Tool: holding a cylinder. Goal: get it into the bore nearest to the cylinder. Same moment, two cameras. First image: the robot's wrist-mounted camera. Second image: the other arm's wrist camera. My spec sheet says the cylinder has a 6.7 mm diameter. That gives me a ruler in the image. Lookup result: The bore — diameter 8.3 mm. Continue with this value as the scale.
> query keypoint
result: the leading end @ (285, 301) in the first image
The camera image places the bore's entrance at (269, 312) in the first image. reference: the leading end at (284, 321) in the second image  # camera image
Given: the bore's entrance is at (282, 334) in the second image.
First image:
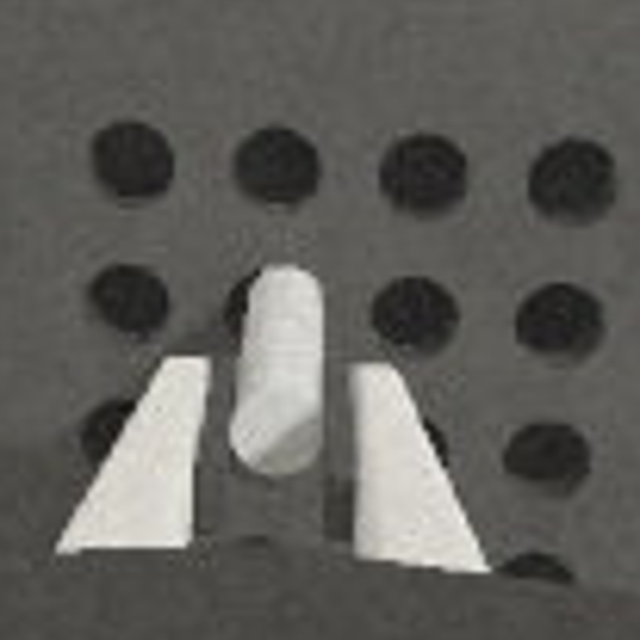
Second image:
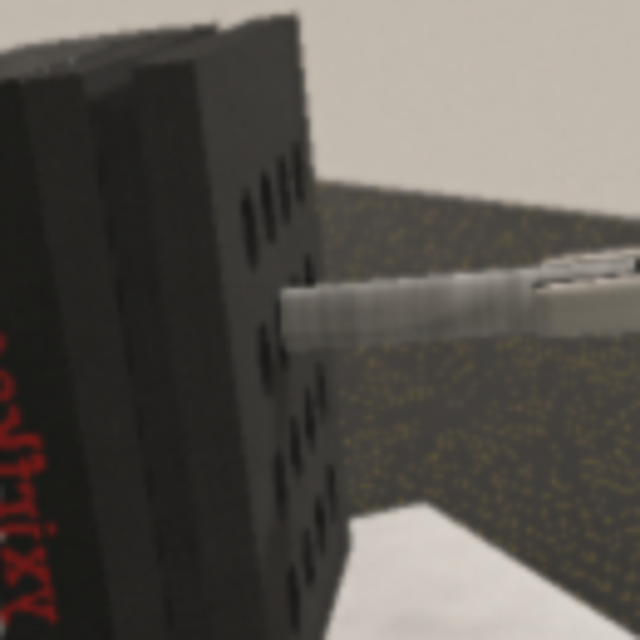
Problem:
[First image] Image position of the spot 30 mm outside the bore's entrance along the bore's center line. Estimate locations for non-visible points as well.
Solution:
(261, 408)
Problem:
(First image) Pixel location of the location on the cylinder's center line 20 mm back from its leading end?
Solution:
(281, 362)
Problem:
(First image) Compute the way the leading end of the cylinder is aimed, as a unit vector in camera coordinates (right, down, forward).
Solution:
[0.08, -0.29, 0.95]
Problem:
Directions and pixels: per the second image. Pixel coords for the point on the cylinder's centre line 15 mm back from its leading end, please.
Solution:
(419, 309)
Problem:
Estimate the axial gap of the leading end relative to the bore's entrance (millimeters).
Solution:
0
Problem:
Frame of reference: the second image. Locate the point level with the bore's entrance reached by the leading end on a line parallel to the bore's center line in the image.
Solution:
(283, 321)
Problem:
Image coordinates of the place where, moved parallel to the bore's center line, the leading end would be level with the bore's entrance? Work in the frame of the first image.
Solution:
(285, 301)
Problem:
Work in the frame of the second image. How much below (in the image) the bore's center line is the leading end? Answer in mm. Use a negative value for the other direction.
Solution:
-1
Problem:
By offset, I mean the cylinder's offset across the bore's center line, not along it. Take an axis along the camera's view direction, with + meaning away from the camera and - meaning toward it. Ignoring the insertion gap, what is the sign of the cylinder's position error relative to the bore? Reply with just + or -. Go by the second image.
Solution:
+
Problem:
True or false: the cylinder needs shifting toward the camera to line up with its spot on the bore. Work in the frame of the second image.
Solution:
True
